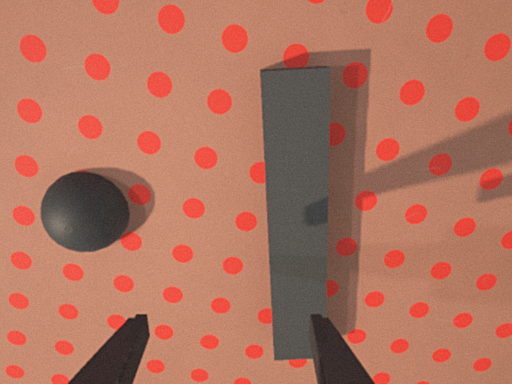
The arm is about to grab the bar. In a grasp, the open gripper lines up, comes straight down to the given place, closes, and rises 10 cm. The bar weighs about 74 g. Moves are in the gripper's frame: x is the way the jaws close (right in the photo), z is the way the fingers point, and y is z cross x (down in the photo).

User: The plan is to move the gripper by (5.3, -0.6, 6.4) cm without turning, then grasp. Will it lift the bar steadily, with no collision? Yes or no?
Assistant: No
